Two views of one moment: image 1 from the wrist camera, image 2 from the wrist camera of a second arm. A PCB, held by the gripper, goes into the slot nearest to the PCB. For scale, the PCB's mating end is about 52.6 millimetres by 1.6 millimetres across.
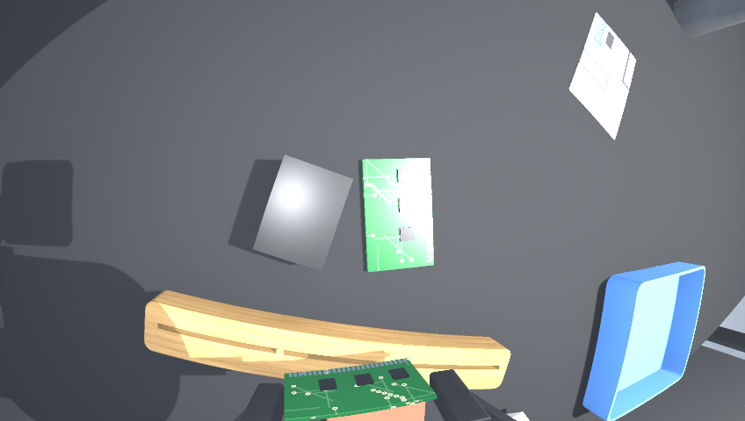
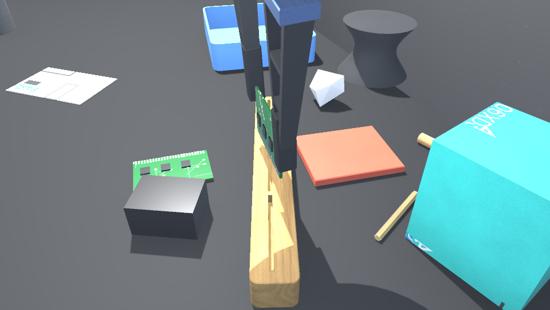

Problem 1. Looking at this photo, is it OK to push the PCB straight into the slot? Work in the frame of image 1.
No. Twist the PCB 15° clockwise, as seen from its back end. Then push it straight in.
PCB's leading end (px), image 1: (347, 368)
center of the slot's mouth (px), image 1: (344, 360)
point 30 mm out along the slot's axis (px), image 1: (357, 395)
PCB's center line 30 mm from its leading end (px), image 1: (361, 406)
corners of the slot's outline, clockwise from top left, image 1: (284, 349), (401, 362), (400, 367), (283, 354)
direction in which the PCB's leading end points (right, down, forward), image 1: [-0.23, -0.03, 0.97]
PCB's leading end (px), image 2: (268, 152)
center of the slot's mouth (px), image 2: (269, 163)
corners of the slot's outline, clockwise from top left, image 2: (267, 139), (271, 139), (272, 191), (267, 191)
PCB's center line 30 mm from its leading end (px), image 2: (267, 111)
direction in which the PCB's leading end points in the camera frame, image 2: [0.02, 0.80, 0.61]
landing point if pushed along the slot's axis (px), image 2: (269, 163)
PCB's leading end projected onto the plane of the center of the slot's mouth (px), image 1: (344, 359)
